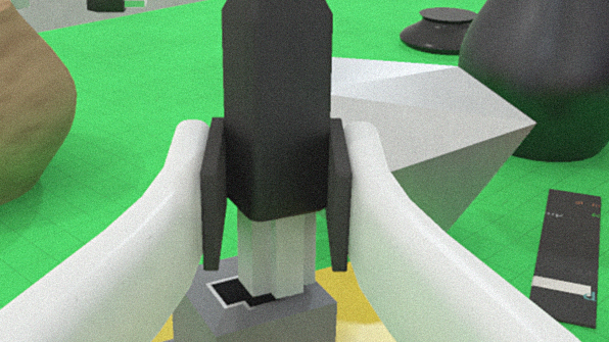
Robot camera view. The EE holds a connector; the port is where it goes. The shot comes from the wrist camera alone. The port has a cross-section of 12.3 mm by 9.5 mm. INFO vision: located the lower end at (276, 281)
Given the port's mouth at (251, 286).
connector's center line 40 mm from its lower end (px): (276, 54)
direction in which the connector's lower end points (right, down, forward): [0.00, 0.93, 0.37]
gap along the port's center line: 1 mm
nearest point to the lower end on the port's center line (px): (250, 281)
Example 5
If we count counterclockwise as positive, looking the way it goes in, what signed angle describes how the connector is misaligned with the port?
-3°
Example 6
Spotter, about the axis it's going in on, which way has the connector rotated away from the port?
Clockwise
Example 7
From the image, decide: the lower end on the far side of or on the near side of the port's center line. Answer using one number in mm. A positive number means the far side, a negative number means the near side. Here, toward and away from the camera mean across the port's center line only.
0
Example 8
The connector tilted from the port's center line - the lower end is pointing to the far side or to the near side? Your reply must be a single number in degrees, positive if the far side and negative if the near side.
-3
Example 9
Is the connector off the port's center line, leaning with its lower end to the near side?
yes
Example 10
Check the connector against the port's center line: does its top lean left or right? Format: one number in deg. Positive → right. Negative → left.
0
